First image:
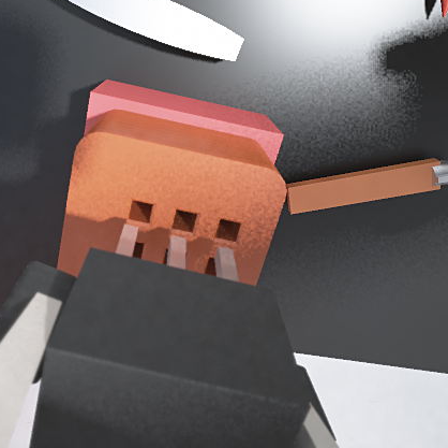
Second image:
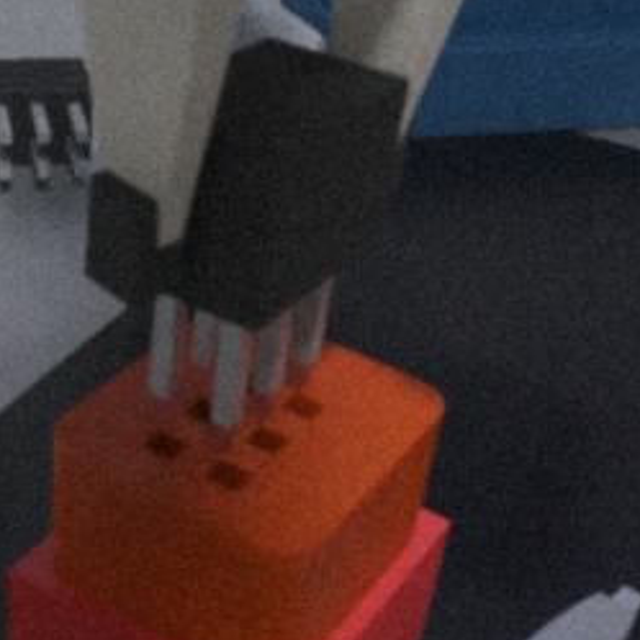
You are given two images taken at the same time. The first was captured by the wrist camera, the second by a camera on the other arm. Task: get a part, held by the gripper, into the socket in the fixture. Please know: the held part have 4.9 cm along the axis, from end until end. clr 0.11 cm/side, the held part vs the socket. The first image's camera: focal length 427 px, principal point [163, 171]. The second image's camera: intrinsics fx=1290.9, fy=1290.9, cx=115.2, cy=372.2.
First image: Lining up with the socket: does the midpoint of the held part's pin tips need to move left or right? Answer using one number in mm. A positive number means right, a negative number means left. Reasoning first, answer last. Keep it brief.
Leading end at [171, 263], socket at [179, 241]
Gap along the axis ≈ 8.1 mm
Pushed straight in, it lands at [171, 247]
Its miss has a component of 7.4 px left
Scale that way ≈ 3.68 px/mm
Offset = 7.4 / 3.68 = 2.0 mm
Answer: 2.0

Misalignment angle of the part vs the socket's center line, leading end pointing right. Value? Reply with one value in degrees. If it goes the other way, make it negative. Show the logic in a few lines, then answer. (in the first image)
Leading end at [171, 263]
30 mm back along its center line: [165, 347]
If it were straight, that would be at [168, 348]
The difference has a component of 2.7 px left
At about 5.32 px/mm, that's 2.7 / 5.32 = 0.5 mm
Its tail end leans asin(0.5 / 30) = 1° that way, so its leading end points right
Answer: 1

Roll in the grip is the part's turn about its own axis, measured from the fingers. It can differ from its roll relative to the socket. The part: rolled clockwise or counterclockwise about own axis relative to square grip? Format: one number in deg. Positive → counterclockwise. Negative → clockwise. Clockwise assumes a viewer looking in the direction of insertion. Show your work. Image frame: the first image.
Across its leading end, its midline runs from [118, 250] to [223, 275]
Square in the fingers, that would run from [121, 241] to [219, 284]
So it's rolled about 11° counterclockwise
Answer: 11

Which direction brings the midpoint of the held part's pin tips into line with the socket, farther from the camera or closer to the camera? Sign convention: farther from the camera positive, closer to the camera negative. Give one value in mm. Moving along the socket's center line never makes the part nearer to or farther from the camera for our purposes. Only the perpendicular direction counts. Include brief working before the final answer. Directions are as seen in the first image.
The first image: leading end at [171, 263], socket at [179, 241]
The second image: leading end at [236, 373], socket at [236, 422]
Let g be the gap along the axis, d the offset away from the first image's camera, and s the offset to the right in the first image
s ≈ -2.0 mm
In the first image it looks 5.4 mm out along the axis: 0.48 g + 0.88 d + 0.02 s = 5.4
In the second image it looks 7.9 mm out along the axis: 0.8 g + 0.17 d - 0.57 s = 7.9
Solving: g = 8.1 mm, d = 1.8 mm
Answer: -1.8
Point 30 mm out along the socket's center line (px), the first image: [179, 313]
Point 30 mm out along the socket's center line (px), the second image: [256, 266]
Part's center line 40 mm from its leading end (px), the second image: [265, 149]
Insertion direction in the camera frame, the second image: [-0.05, 0.82, 0.57]
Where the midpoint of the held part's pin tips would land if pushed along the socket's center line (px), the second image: [231, 413]
